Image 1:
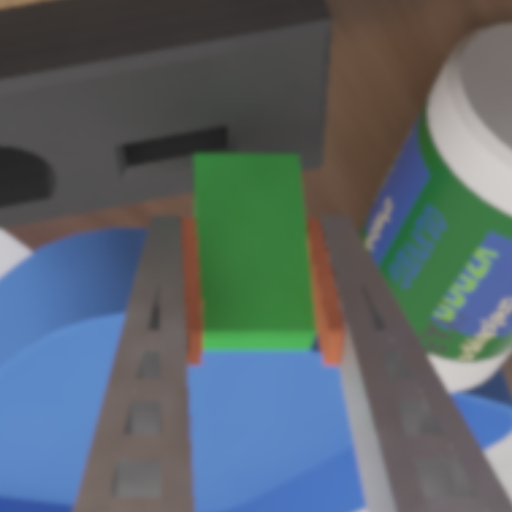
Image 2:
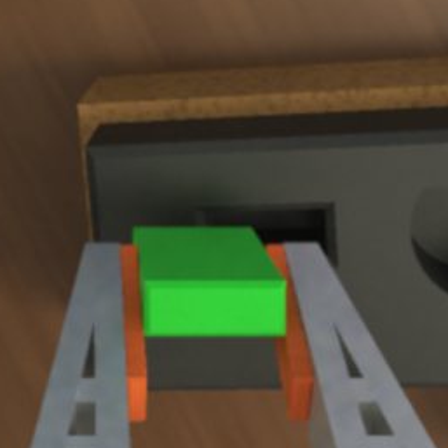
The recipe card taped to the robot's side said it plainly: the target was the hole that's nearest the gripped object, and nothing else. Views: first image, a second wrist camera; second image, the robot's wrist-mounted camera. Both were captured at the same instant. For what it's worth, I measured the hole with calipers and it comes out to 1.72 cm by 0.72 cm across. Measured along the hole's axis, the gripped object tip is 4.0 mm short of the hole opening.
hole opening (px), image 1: (177, 152)
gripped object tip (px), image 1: (244, 160)
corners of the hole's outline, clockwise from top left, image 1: (123, 149), (228, 129), (229, 155), (127, 174)
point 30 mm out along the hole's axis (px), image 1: (215, 320)
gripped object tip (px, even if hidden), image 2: (191, 249)
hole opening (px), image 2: (265, 237)
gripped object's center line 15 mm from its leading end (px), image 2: (202, 276)
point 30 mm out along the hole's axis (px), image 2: (262, 320)
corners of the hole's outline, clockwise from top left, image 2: (203, 215), (325, 211), (328, 259), (207, 263)
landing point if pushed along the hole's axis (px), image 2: (193, 239)
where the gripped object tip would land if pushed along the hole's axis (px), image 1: (239, 140)

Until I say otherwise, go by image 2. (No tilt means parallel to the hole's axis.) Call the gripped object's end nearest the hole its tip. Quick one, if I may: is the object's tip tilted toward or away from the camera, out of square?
Away

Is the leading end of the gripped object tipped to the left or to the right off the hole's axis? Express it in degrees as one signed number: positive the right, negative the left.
-9

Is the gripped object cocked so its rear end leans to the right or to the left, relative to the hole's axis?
right

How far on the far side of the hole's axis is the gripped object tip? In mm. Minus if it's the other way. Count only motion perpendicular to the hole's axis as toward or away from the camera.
+1.9

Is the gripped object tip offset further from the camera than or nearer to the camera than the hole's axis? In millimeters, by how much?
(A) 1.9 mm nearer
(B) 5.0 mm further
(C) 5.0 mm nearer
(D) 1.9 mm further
D

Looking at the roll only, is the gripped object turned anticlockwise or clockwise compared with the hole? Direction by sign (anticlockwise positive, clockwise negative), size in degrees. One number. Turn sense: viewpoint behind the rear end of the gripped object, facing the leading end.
-5

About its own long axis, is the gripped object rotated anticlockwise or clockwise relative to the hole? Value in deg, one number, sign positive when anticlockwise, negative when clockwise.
-5
